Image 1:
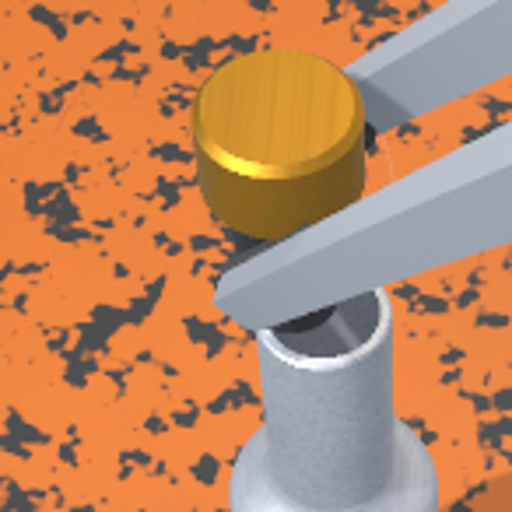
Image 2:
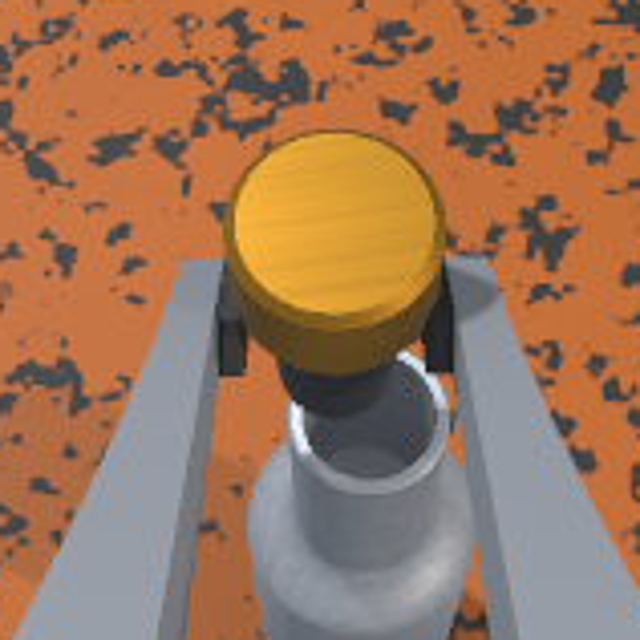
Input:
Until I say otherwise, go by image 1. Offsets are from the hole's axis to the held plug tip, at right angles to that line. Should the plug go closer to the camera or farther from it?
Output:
Farther
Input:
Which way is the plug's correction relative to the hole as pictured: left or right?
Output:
Right
